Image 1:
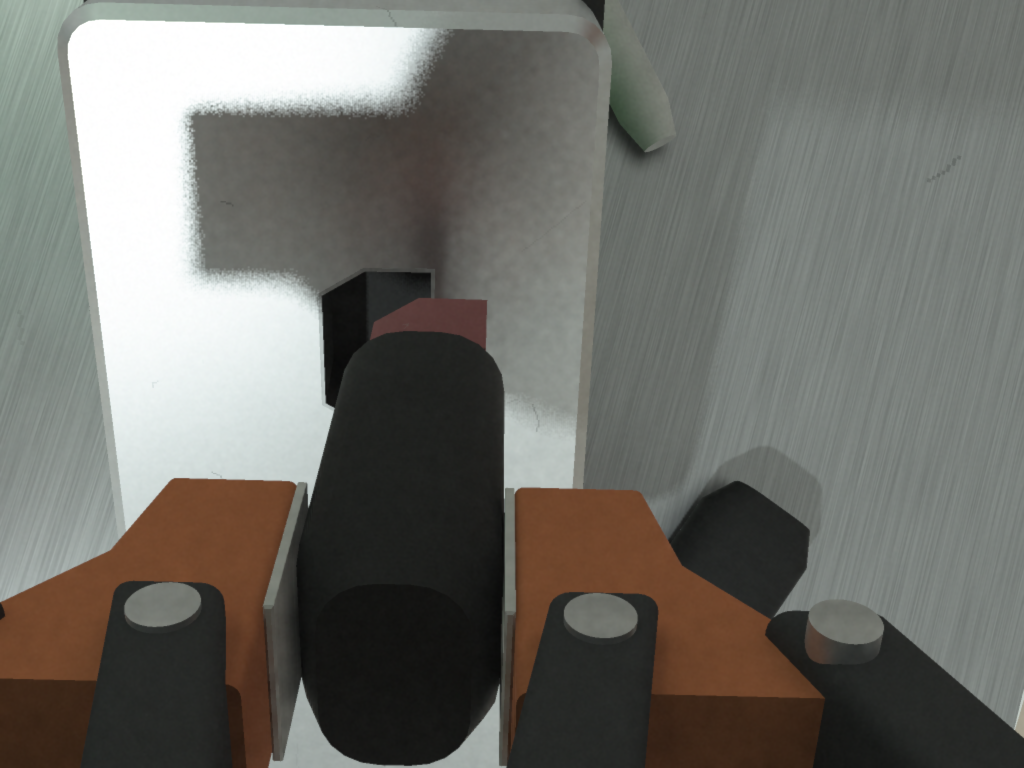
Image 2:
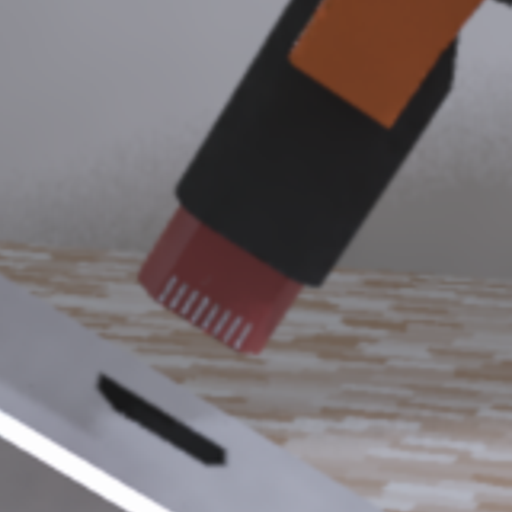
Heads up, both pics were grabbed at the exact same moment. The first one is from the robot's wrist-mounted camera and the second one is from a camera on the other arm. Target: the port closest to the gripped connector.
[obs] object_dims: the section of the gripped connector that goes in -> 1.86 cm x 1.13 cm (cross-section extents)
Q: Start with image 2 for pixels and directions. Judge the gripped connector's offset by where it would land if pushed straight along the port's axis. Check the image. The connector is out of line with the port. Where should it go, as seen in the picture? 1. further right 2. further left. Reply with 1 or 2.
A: 1

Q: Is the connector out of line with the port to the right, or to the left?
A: left

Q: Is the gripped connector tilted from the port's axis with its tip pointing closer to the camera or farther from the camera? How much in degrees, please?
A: 2.4 deg farther

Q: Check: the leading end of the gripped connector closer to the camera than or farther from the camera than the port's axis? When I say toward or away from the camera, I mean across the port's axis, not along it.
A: farther

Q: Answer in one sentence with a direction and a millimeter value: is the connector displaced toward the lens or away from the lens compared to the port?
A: It is displaced 6 mm away from the lens.

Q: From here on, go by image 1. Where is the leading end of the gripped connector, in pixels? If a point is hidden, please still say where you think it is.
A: (430, 380)

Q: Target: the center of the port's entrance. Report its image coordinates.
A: (377, 351)

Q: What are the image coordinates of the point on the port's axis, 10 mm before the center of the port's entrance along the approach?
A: (372, 391)

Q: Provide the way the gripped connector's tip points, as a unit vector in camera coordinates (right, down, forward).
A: [0.00, -0.45, 0.90]

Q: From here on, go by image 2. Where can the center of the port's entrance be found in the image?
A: (162, 424)

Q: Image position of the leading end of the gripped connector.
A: (198, 316)

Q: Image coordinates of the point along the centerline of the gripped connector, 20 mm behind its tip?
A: (281, 185)

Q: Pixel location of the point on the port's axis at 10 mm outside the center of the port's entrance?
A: (203, 360)

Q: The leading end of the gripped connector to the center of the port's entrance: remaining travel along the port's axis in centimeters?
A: 1.3 cm

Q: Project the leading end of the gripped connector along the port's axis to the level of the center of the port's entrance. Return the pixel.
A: (144, 399)

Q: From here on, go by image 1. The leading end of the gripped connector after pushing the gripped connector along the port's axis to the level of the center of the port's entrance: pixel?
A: (431, 327)

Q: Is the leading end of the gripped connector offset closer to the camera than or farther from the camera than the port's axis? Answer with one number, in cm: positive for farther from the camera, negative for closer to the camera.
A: -0.3

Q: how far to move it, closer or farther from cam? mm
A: farther, 3 mm
